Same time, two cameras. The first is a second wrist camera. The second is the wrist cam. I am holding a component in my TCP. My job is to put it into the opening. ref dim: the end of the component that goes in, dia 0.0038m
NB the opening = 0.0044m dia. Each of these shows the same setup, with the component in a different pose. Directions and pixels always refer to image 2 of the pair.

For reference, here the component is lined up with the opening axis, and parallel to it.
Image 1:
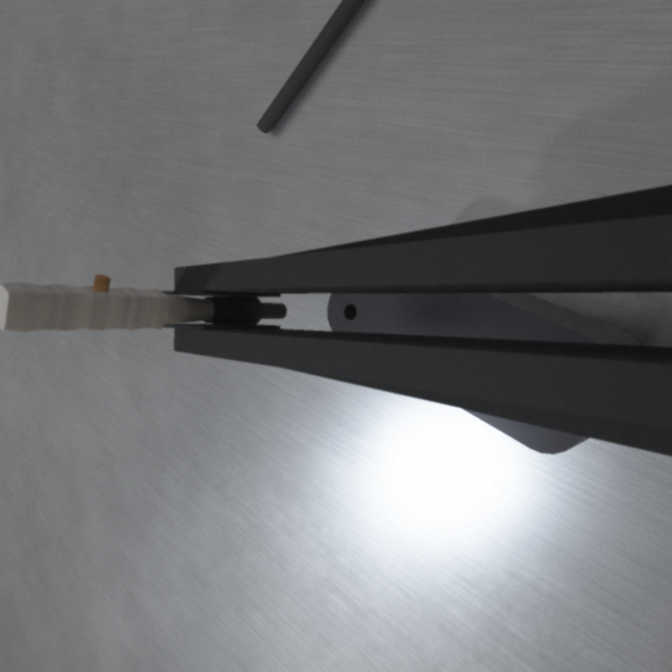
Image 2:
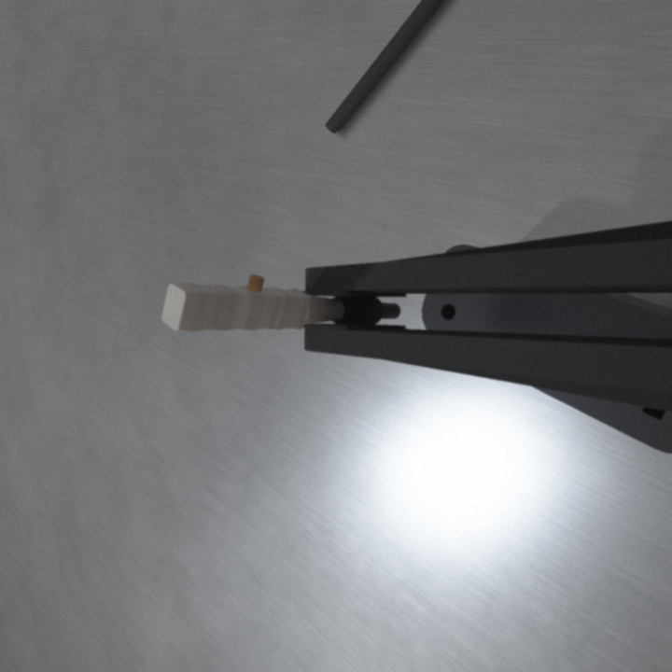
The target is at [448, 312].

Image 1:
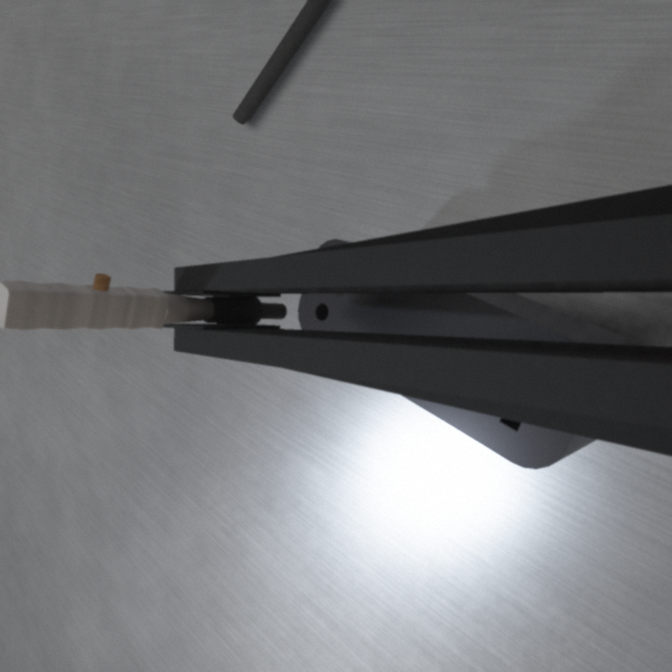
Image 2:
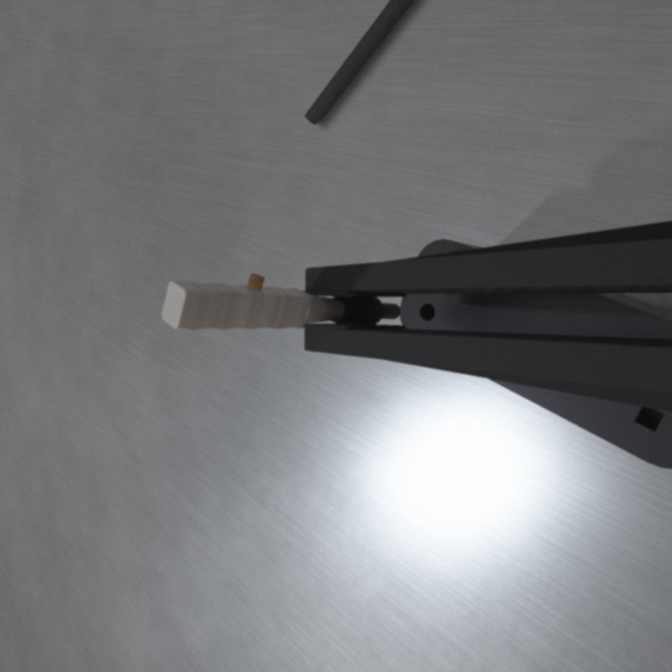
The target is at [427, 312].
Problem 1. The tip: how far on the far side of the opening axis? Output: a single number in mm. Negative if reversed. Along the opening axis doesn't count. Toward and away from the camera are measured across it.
1
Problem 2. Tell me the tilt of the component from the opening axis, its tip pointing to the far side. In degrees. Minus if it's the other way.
0
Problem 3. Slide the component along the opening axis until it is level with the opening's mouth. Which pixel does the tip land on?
[422, 312]

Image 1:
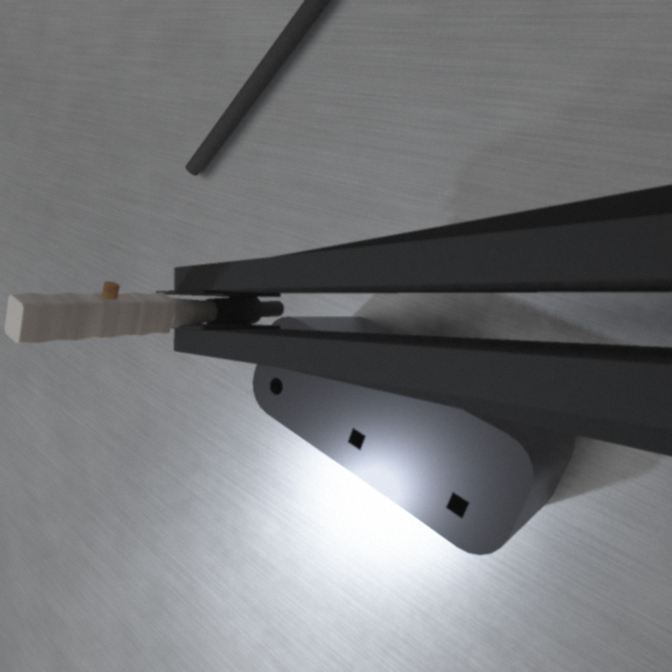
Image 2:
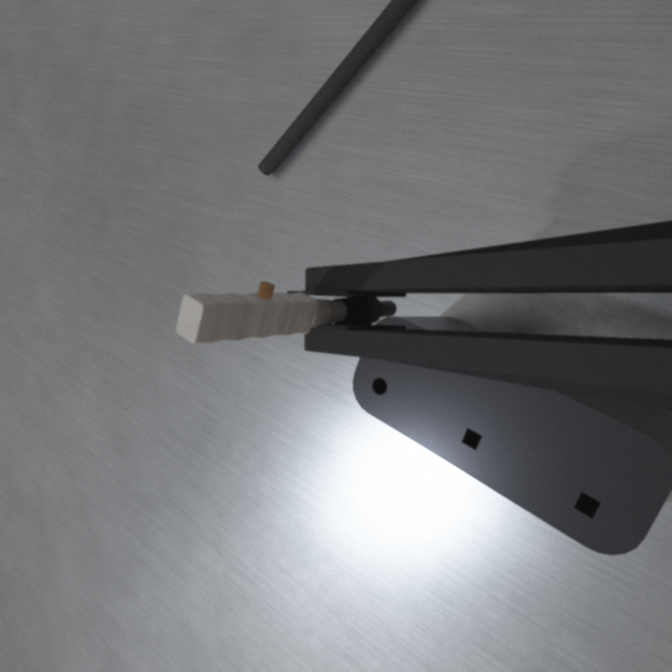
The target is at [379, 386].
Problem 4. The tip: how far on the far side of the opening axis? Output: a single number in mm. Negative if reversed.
-9
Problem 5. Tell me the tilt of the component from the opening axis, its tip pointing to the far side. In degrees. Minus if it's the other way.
0
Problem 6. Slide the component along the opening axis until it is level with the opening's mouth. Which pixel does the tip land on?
[403, 308]

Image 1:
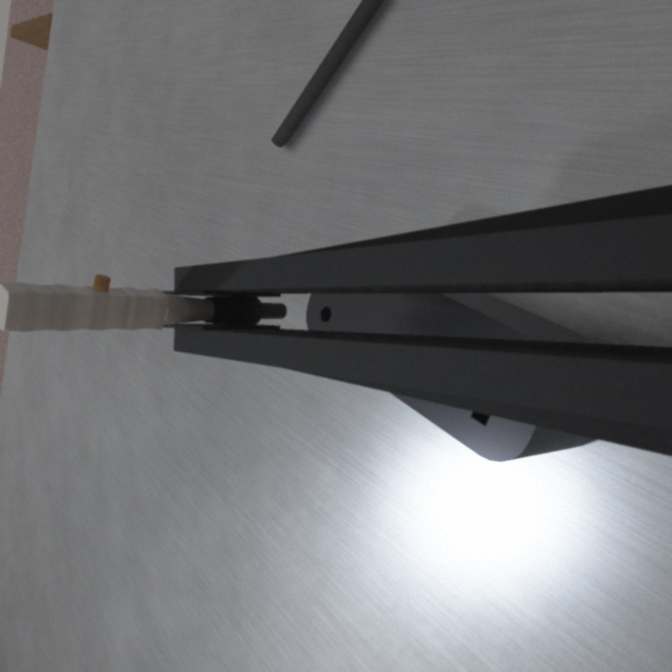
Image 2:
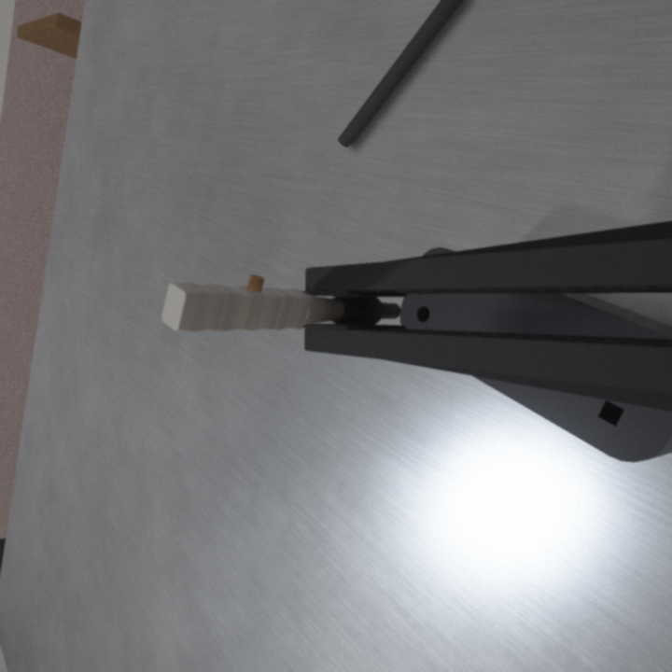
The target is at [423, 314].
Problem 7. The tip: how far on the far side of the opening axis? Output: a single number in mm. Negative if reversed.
-8
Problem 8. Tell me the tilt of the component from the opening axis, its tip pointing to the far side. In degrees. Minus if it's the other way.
7
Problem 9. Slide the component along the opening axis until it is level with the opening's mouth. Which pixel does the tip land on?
[447, 317]

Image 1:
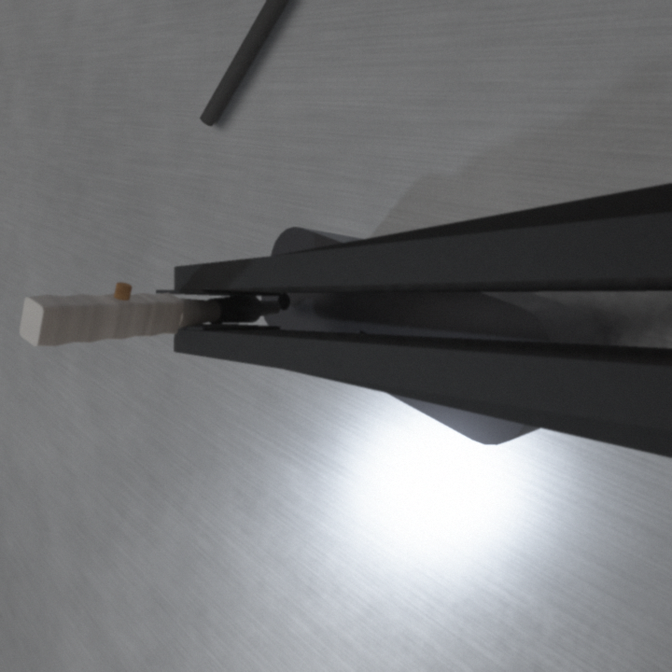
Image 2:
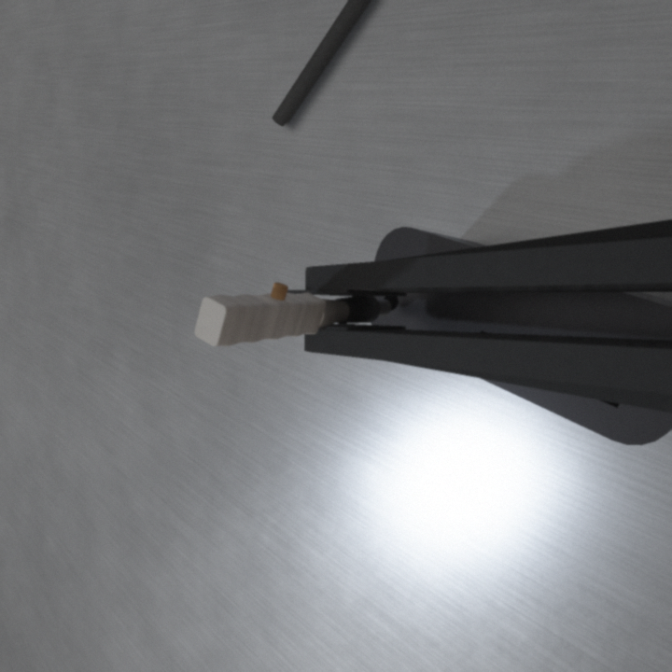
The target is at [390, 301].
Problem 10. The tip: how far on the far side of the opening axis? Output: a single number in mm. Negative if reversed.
-1
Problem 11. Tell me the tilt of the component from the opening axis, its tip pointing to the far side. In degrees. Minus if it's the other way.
10
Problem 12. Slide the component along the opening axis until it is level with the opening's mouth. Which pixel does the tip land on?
[394, 307]
